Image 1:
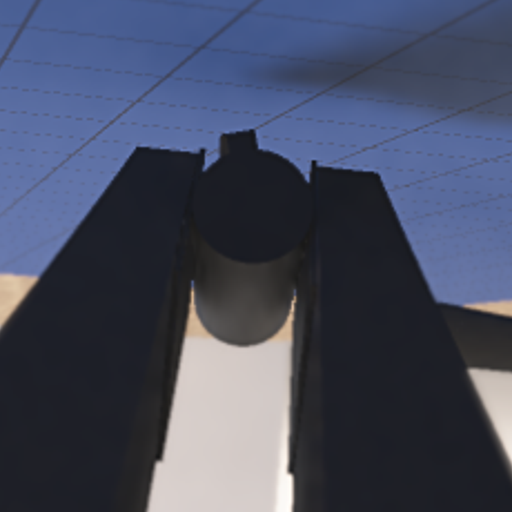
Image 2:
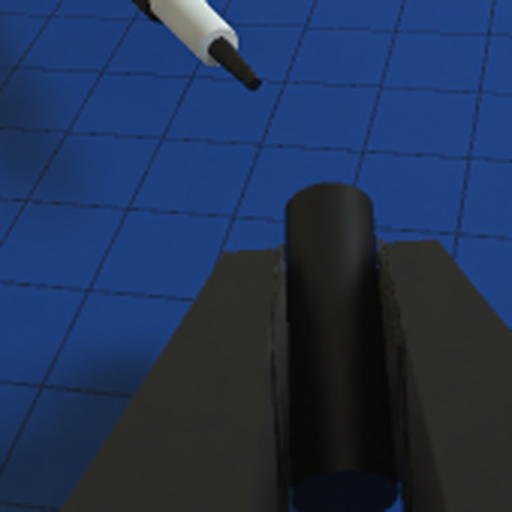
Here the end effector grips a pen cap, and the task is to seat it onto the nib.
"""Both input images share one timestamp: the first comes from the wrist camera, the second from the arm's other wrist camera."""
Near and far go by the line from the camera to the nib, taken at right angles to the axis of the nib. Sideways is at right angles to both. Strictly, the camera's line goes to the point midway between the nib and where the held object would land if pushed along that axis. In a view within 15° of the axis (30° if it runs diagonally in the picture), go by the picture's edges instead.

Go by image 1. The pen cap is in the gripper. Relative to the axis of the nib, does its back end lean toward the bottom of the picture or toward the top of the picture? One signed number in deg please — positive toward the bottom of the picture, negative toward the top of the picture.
-14

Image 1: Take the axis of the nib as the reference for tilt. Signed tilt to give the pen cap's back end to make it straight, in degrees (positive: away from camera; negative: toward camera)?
+28°

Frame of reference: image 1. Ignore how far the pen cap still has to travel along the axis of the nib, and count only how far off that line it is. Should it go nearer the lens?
No

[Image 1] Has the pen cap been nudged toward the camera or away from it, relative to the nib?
Toward it
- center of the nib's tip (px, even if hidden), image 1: (315, 315)
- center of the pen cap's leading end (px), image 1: (243, 299)
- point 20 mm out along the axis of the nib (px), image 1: (238, 303)
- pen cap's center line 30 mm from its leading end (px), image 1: (251, 220)
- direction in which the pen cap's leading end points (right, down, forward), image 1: [-0.08, 0.30, 0.95]
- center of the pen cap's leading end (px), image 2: (328, 208)
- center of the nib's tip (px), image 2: (254, 84)
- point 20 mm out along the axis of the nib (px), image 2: (329, 161)
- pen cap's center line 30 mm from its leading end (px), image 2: (342, 451)
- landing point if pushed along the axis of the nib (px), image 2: (225, 97)
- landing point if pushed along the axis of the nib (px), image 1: (348, 315)
